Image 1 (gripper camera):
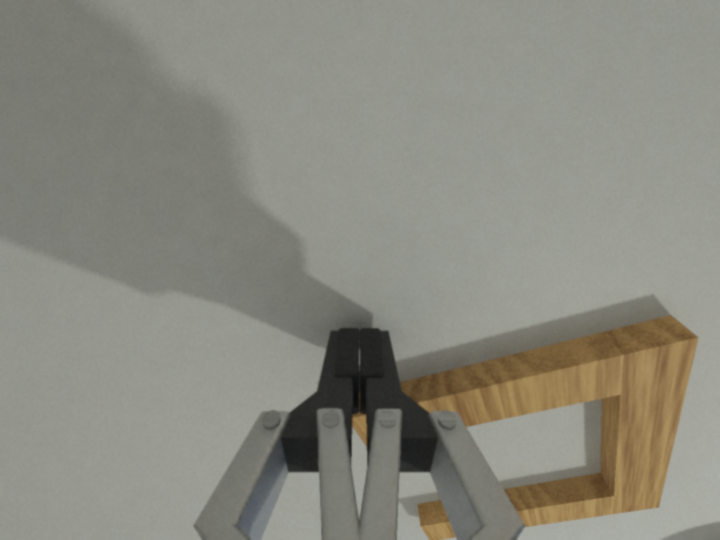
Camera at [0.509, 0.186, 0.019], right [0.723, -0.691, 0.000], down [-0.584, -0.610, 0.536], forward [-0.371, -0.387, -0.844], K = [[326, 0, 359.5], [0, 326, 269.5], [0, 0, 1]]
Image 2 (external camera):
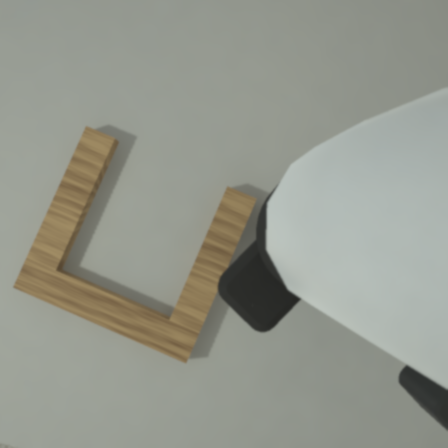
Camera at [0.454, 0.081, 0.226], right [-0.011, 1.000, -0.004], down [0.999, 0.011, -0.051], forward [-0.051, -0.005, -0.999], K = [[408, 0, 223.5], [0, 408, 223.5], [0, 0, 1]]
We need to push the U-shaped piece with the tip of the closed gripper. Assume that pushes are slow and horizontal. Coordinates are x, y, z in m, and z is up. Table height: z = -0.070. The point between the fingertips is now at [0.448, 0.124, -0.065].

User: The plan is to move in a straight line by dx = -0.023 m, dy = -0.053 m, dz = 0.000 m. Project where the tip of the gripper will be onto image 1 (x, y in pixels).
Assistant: [404, 434]

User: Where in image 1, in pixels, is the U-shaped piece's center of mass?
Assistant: [548, 451]

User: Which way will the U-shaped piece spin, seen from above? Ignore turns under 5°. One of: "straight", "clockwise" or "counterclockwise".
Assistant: counterclockwise

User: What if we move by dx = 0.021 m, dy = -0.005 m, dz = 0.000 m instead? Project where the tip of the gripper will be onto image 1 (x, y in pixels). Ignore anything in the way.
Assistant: [413, 325]

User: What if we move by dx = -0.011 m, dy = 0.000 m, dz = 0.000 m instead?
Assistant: [338, 362]

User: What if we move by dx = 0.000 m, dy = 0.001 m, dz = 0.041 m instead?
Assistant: [355, 465]

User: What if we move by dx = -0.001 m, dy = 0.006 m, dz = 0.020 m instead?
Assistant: [342, 387]

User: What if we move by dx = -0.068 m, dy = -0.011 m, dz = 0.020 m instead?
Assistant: [255, 481]
